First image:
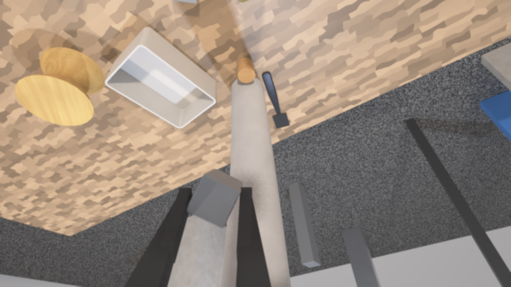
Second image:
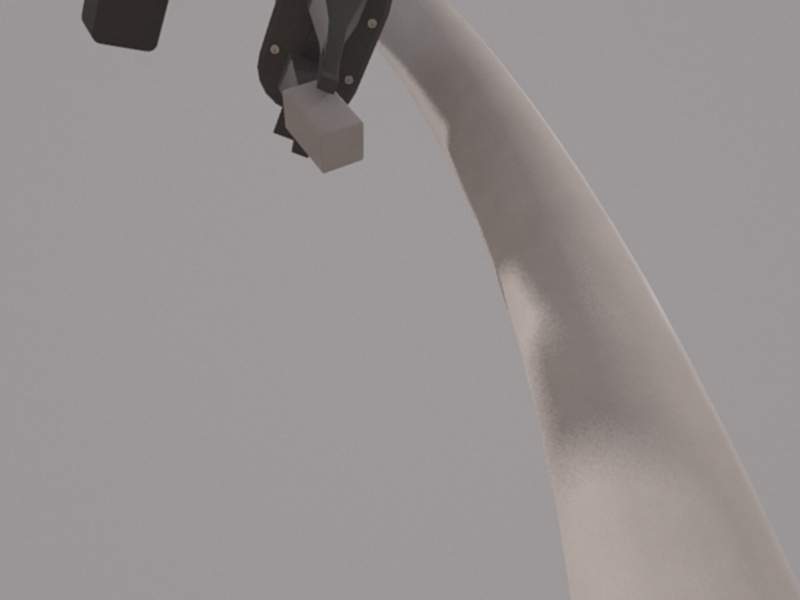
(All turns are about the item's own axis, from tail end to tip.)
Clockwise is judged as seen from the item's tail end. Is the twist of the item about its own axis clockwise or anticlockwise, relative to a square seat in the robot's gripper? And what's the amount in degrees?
25.9° clockwise
